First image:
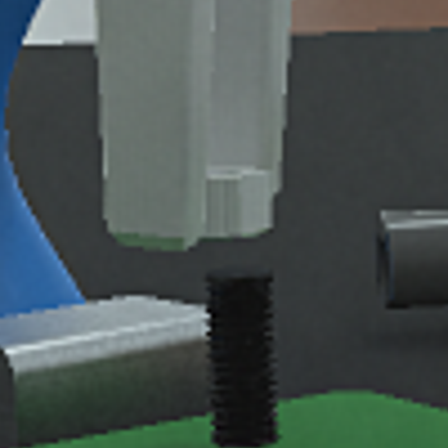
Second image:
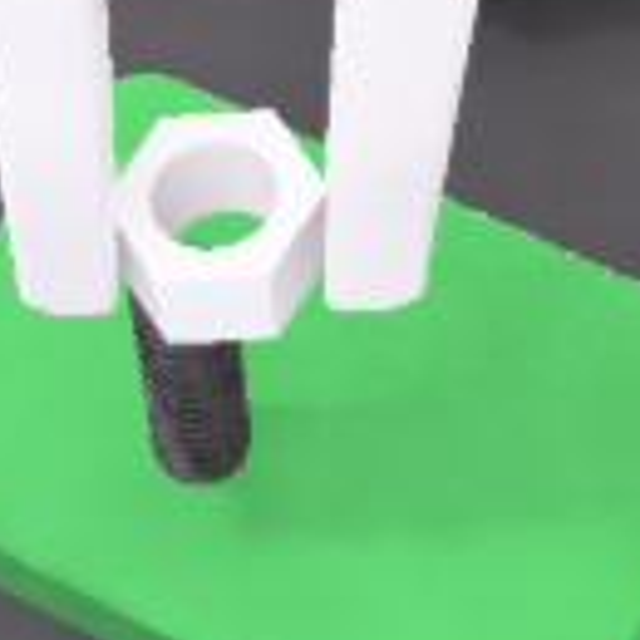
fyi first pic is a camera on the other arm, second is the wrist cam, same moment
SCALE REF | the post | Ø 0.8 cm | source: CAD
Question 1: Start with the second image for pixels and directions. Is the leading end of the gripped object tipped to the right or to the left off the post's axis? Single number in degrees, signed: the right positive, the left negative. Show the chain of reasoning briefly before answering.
Leading end at [225, 263]
10 mm back along its center line: [208, 160]
If it were straight, that would be at [214, 159]
The difference has a component of 6.4 px to the left
At about 15.66 px/mm, that's 6.4 / 15.66 = 0.4 mm
Its top leans asin(0.4 / 10) = 2° that way, so its leading end points to the right
So: 2
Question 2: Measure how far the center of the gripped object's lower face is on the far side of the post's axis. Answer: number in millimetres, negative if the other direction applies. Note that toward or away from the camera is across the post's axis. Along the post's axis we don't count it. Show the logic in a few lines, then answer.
The second image: leading end at [225, 263], post at [181, 285]
The first image: leading end at [205, 233], post at [237, 271]
Let g be the gap along the axis, d the offset away from the second image's camera, and s the offset to the right in the second image
s ≈ 3.2 mm
In the second image it looks 1.0 mm out along the axis: 0.62 g + 0.78 d - 0.01 s = 1.0
In the first image it looks 4.4 mm out along the axis: 0.99 g - 0.05 d - 0.15 s = 4.4
Solving: g = 4.8 mm, d = -2.5 mm
So: -2.5
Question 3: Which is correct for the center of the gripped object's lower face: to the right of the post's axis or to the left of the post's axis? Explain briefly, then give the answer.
Leading end at [225, 263], post at [181, 285]
Gap along the axis ≈ 4.8 mm
Pushed straight on, it lands at [229, 308]
Its miss has a component of 45.1 px to the right
Scale that way ≈ 14.11 px/mm
Offset = 45.1 / 14.11 = 3.2 mm
So: right
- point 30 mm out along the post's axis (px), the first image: [226, 4]
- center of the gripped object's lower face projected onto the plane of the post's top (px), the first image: [207, 276]
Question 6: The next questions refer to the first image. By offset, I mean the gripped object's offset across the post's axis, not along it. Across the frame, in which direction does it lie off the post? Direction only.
left
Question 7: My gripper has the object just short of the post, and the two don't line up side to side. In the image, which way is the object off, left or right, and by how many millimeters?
Left, 3.4 mm
